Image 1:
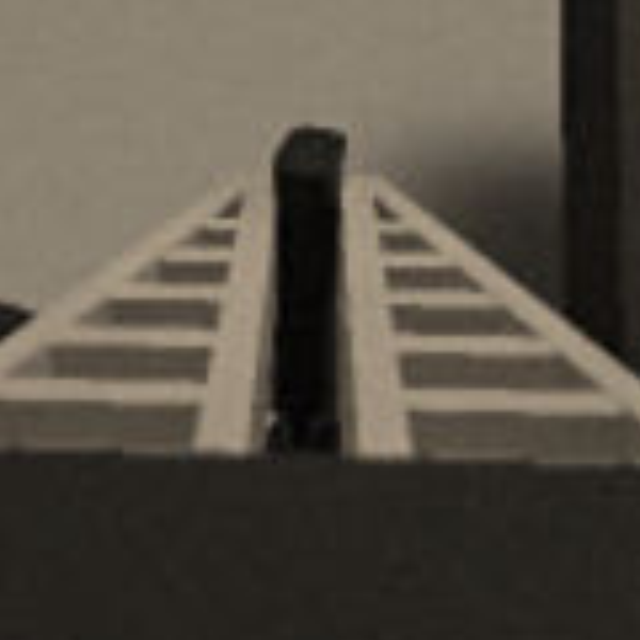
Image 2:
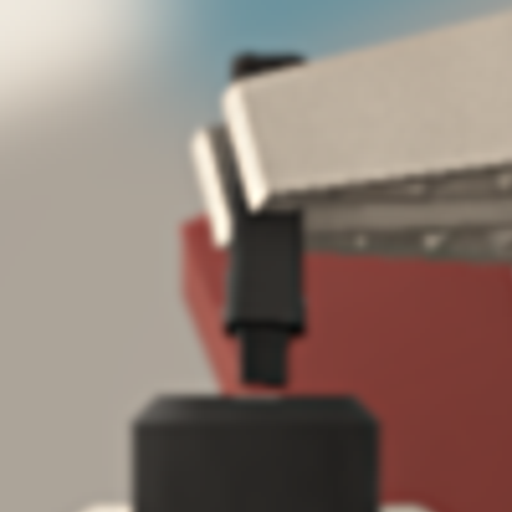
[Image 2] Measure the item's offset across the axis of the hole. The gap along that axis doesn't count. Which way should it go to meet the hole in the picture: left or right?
Right

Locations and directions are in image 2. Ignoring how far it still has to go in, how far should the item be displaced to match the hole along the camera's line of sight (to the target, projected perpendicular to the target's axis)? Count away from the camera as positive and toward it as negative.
+1.7 mm

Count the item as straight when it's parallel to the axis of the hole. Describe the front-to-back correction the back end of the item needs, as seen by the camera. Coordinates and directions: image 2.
Leaning toward the camera
